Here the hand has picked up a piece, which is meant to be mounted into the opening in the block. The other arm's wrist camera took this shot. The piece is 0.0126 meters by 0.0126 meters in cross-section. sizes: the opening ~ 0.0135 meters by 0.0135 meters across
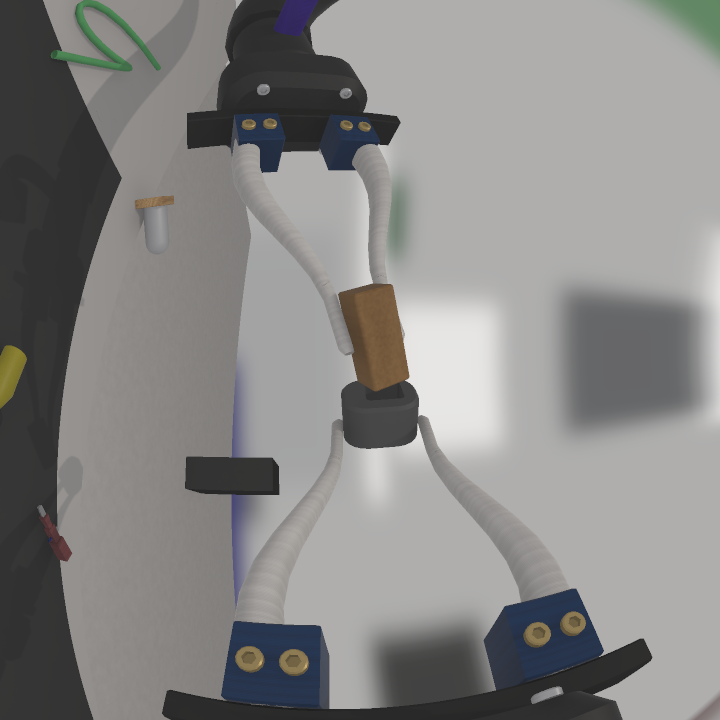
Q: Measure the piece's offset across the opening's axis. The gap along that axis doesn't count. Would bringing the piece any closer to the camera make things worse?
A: Yes

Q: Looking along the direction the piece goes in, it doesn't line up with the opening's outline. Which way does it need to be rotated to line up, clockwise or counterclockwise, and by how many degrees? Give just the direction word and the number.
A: clockwise 21.6

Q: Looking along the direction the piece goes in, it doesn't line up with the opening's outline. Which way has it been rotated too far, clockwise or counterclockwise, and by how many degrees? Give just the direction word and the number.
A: counterclockwise 21.6

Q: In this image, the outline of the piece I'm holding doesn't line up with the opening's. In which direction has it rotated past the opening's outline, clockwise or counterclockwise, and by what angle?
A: Counterclockwise, 21.6°.

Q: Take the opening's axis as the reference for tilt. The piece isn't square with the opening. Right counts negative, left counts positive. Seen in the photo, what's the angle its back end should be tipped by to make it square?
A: -10.6°

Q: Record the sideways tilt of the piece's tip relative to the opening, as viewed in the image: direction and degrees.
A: Right, 10.6°

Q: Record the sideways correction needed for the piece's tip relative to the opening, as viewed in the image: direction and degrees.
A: Left, 10.6°

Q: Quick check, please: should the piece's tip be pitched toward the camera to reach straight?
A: No

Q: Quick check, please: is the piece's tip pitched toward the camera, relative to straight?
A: Yes
